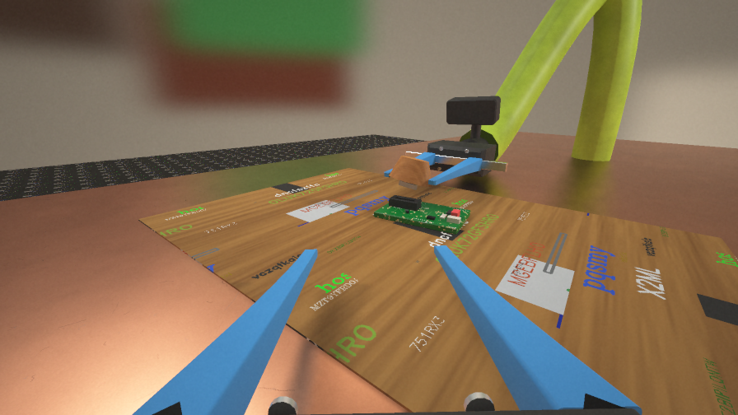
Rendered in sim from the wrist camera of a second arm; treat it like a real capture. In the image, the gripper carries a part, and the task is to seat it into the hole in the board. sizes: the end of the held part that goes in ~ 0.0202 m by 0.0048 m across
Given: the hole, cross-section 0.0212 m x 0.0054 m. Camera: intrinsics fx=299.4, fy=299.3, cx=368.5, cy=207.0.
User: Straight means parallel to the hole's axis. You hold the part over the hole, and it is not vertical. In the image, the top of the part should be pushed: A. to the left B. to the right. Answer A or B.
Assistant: A
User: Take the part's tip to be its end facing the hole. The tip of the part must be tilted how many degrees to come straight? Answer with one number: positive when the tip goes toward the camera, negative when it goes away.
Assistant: -5°
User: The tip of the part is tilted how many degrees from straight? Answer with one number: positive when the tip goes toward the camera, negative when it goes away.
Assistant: +5°
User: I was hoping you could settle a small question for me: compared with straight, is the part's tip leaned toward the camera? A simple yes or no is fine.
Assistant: Yes
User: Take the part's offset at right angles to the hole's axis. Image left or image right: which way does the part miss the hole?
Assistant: Image right
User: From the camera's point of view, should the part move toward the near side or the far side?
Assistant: Toward the near side.
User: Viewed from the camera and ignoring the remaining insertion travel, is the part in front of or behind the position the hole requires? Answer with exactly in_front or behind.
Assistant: behind
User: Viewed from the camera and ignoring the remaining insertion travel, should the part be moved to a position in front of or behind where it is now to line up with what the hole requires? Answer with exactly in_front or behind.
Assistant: in_front
